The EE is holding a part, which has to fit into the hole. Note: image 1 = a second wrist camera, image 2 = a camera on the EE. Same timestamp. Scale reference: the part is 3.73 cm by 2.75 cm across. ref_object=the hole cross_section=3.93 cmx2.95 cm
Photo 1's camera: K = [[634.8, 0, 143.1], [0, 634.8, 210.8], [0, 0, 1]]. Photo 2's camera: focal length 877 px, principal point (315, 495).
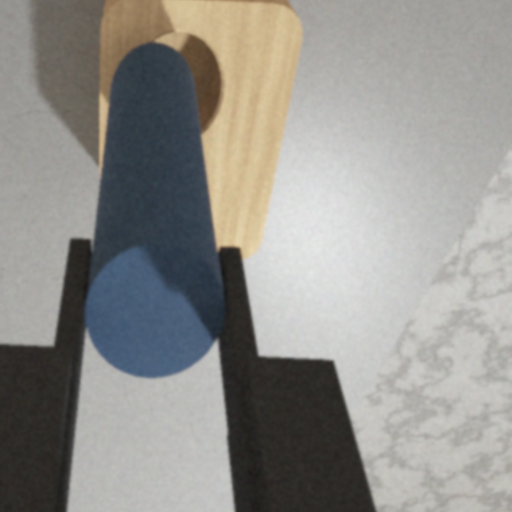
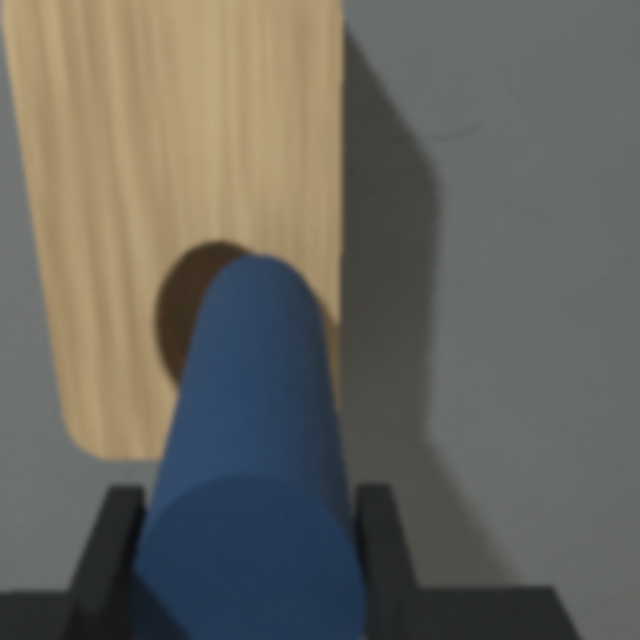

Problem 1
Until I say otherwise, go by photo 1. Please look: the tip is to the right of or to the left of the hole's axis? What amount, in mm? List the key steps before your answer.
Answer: Tip at (152, 97), hole at (176, 90)
Gap along the axis ≈ 5.3 mm
Pushed straight in, it lands at (152, 90)
Its miss has a component of 24.6 px to the left
Scale that way ≈ 3.03 px/mm
Offset = 24.6 / 3.03 = 8.1 mm
=> left, 8.1 mm
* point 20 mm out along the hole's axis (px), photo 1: (179, 119)
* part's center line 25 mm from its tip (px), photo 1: (152, 135)
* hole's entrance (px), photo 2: (224, 335)
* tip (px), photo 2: (261, 341)
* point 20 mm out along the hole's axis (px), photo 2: (219, 367)
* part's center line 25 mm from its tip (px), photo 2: (259, 384)
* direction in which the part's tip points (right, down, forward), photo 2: [-0.04, -0.48, 0.88]
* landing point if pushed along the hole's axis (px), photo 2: (261, 333)
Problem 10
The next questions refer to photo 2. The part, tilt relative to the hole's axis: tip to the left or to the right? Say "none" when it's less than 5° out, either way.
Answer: none
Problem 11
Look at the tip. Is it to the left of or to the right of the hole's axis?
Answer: right
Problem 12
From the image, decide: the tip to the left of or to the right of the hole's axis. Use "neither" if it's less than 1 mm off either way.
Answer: right
